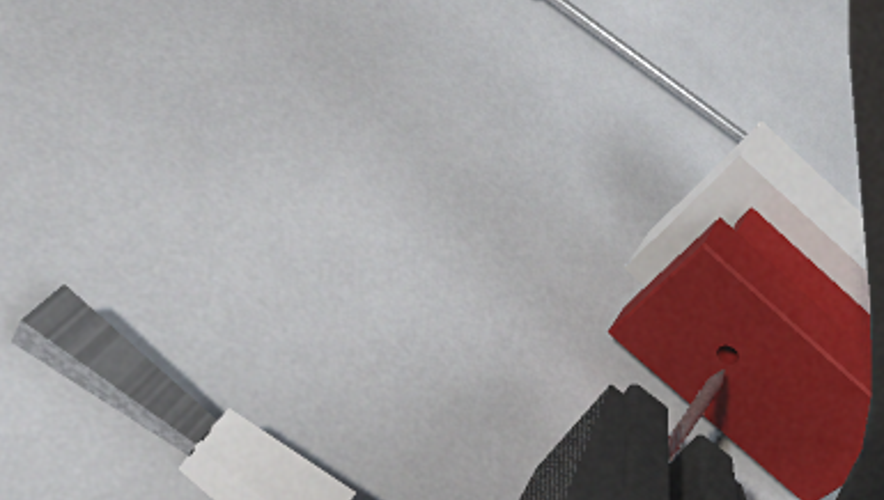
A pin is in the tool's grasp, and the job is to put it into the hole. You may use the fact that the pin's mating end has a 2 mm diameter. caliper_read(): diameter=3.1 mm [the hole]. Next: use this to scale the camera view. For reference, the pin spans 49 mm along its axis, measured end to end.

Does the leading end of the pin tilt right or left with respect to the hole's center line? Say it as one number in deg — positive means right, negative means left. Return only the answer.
5
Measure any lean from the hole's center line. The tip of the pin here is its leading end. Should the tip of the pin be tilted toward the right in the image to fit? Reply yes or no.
no
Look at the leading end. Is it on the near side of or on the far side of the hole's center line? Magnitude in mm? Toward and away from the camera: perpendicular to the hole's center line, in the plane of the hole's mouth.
0.9 mm to the far side
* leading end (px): x=723, y=370
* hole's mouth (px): x=727, y=355
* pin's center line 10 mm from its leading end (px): x=695, y=411
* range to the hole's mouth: 16.4 cm
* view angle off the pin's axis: 39 deg
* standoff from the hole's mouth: 2.0 mm
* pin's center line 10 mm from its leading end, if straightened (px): x=699, y=416
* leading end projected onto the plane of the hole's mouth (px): x=728, y=361
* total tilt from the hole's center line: 5 deg
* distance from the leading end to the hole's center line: 1.0 mm
